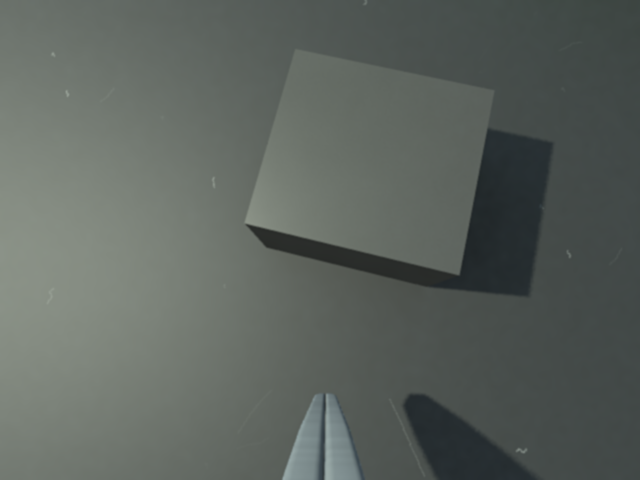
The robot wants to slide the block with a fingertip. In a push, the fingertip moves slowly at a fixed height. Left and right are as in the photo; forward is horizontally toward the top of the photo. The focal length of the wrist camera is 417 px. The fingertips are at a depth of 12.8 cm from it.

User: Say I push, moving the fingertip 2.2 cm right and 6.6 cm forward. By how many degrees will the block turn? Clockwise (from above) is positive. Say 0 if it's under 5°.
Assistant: -14
